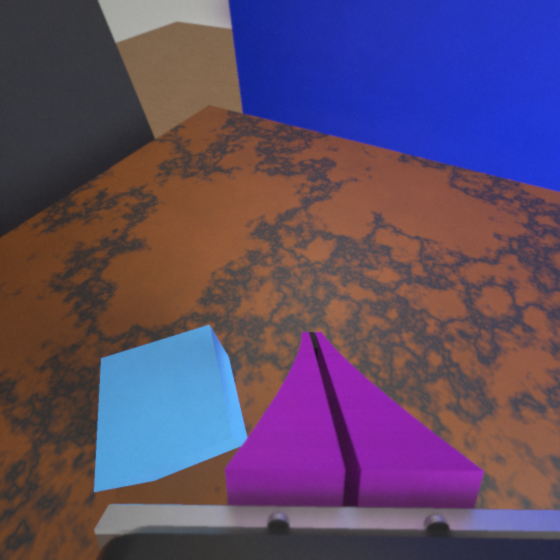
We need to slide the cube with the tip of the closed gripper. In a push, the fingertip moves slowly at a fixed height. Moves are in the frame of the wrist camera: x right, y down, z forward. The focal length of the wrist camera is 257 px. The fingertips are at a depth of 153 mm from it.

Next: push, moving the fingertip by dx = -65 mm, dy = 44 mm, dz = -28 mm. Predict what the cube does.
It slides, and turns clockwise by about 40° (seen from above).

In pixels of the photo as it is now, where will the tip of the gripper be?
(183, 443)

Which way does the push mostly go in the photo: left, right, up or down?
left

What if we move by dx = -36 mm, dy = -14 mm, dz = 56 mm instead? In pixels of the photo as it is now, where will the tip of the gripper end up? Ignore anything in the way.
(259, 306)

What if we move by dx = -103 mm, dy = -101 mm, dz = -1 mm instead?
(137, 170)

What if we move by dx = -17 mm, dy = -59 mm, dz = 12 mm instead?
(282, 243)

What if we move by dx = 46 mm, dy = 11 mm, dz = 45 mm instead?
(363, 341)

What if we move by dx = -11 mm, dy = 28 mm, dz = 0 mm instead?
(293, 387)

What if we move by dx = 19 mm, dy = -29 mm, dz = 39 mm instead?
(330, 289)

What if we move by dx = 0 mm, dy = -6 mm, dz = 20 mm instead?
(307, 324)

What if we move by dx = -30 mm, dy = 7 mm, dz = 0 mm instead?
(260, 352)
